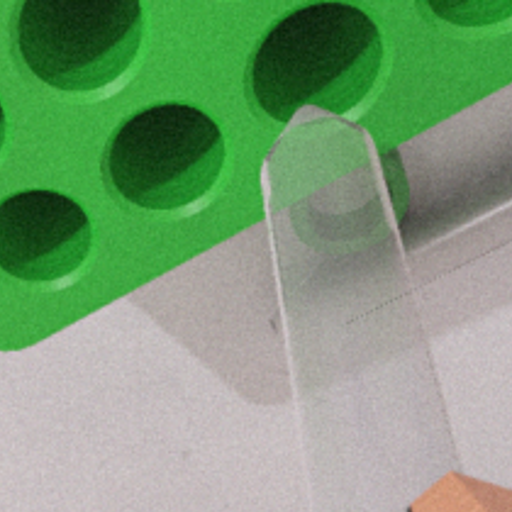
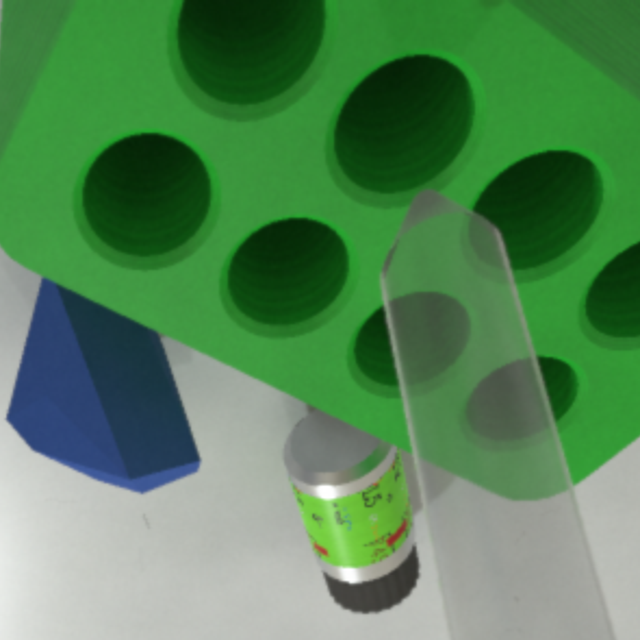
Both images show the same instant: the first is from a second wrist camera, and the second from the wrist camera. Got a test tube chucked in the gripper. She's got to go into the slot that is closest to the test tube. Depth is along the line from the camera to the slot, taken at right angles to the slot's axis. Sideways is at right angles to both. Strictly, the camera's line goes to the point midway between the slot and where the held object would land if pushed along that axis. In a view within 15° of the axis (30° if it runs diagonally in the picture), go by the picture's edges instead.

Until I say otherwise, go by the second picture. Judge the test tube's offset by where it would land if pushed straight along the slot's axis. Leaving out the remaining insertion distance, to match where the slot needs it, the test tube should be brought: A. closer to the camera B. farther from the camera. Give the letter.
A
